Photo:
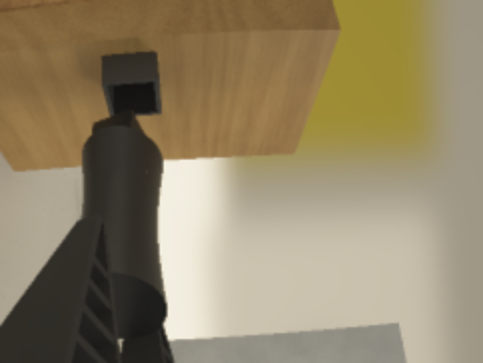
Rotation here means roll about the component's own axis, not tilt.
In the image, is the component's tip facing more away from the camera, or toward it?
Away
